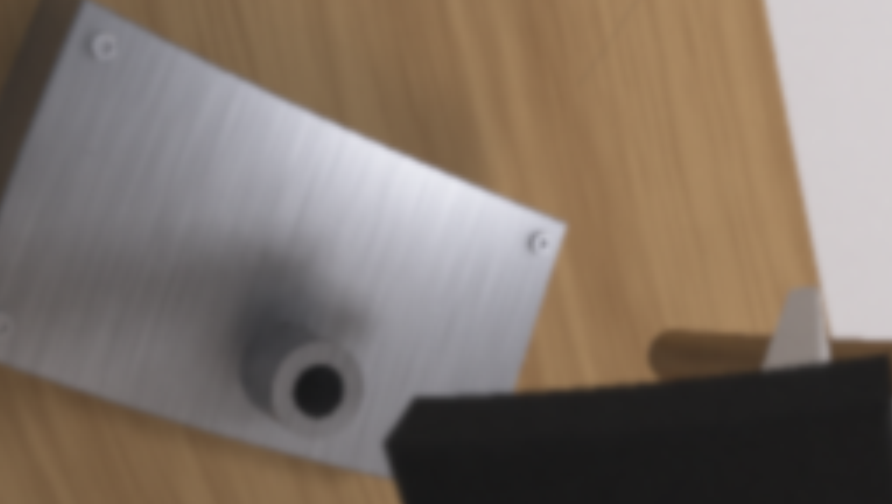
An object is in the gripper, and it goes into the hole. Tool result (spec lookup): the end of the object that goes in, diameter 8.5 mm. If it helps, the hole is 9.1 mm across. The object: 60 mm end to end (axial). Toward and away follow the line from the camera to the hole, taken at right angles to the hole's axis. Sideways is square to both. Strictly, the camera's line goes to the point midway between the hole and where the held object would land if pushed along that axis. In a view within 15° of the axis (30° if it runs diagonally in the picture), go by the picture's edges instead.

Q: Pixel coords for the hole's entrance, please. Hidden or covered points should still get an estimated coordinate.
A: [319, 391]

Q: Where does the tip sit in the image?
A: [651, 354]

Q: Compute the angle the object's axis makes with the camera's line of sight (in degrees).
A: 58 degrees

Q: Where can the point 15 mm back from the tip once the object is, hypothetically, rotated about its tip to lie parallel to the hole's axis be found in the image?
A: [721, 375]

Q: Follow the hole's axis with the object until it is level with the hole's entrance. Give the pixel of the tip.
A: [536, 316]

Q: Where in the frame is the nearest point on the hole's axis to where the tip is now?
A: [419, 450]

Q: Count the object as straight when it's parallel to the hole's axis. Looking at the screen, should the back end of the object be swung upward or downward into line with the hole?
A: downward

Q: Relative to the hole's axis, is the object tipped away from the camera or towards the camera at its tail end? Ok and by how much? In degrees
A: Away, 12 degrees

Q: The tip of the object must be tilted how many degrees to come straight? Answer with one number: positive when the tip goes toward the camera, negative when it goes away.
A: -12°

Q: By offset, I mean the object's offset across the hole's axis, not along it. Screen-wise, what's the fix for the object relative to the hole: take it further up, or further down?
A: Take it further down on the screen.

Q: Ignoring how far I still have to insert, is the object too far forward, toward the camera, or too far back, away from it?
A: It's too far back.

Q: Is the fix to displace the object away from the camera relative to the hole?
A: No
